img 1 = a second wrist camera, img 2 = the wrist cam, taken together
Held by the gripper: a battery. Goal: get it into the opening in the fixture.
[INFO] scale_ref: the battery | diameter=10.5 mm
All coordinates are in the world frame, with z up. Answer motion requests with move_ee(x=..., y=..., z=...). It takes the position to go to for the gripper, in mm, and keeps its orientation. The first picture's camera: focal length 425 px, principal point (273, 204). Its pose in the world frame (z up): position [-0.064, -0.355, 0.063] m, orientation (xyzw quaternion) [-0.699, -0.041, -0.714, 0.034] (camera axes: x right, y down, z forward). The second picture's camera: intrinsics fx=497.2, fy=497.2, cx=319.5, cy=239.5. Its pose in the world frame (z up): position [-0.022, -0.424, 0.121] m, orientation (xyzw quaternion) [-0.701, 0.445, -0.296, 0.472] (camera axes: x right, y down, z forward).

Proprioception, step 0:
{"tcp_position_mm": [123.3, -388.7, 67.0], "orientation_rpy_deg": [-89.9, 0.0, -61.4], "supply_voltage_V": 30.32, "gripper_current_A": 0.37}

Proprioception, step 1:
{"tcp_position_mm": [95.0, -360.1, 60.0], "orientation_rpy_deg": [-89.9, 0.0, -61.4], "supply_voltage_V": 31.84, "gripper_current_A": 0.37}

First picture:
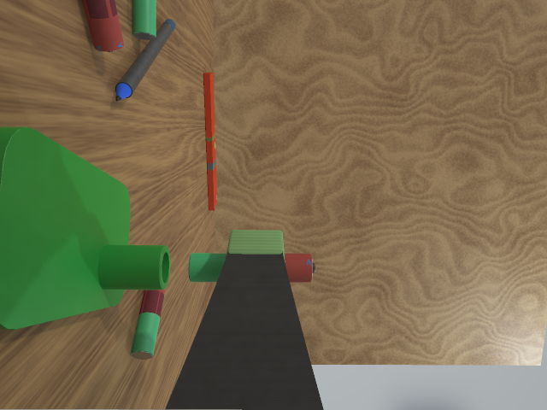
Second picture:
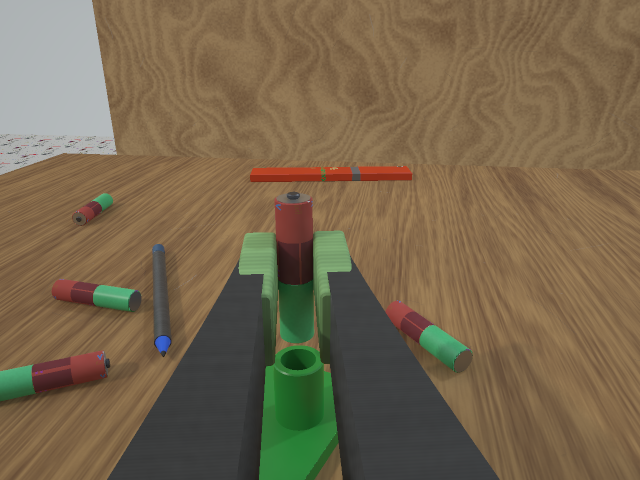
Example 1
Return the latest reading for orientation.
[-89.9, 0.0, -61.4]
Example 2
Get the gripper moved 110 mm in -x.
move_ee(x=-15.0, y=-360.1, z=60.0)
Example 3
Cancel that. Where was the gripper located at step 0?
[123.3, -388.7, 67.0]
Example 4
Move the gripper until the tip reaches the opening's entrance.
move_ee(x=95.1, y=-360.2, z=50.9)
